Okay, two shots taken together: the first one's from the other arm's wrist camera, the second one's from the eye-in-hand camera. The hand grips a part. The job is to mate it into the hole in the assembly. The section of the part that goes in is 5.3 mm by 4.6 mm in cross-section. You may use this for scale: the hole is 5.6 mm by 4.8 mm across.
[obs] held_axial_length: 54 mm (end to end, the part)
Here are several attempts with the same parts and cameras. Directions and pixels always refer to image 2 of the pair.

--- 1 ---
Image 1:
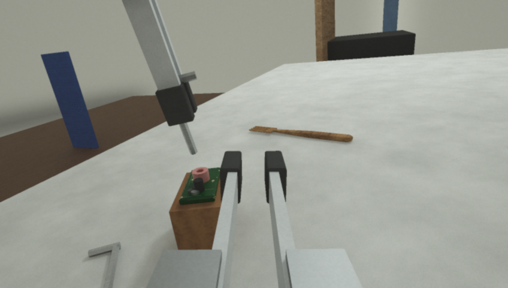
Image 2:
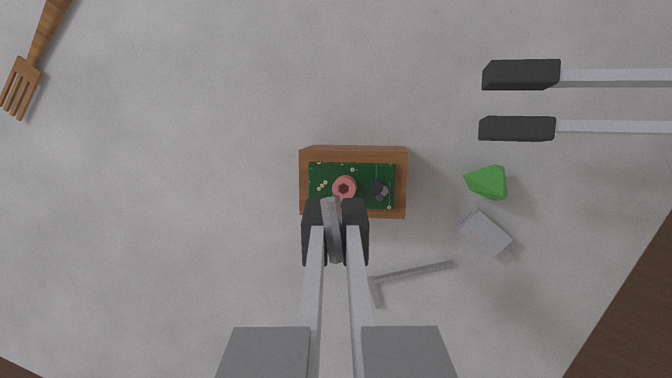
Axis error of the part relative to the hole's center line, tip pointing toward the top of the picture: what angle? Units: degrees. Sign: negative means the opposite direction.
6.8
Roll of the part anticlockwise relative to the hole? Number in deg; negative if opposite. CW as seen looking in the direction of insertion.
7.2
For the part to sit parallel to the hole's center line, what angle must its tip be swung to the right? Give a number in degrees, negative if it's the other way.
8.5
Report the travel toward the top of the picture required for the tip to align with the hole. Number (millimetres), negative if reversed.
2.2
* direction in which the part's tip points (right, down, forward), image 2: [0.00, -0.30, 0.95]

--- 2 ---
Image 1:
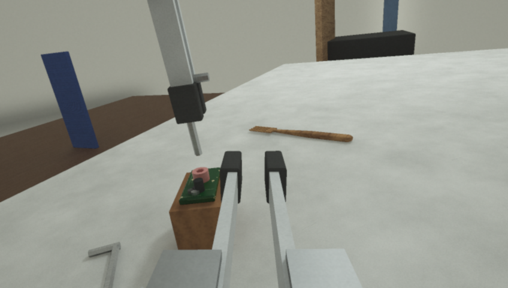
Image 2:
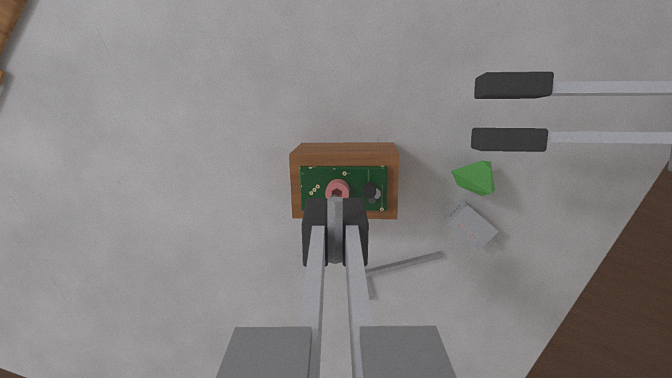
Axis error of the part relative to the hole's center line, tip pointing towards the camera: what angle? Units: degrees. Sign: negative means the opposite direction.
0.8
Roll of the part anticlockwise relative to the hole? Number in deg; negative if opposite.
-0.8
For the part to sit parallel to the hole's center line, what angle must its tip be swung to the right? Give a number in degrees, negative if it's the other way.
5.1
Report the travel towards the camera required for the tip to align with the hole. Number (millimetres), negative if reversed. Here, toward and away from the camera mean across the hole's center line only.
-1.2
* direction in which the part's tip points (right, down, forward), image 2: [0.00, -0.30, 0.95]

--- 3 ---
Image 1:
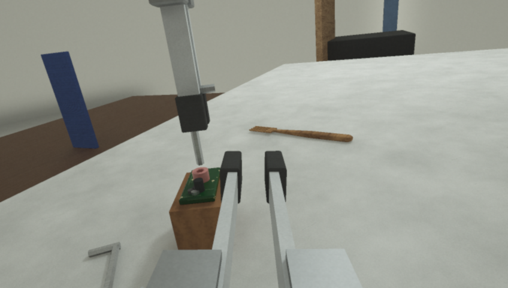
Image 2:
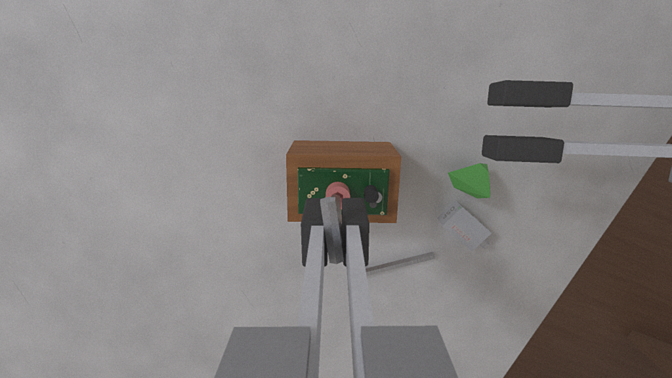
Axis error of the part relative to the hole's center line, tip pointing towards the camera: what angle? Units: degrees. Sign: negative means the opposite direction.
0.0
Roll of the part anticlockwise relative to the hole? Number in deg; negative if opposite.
8.6
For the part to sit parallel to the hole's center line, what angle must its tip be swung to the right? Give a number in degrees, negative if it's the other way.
0.0
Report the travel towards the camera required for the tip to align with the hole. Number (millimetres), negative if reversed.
-1.0
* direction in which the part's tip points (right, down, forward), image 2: [0.00, -0.30, 0.95]
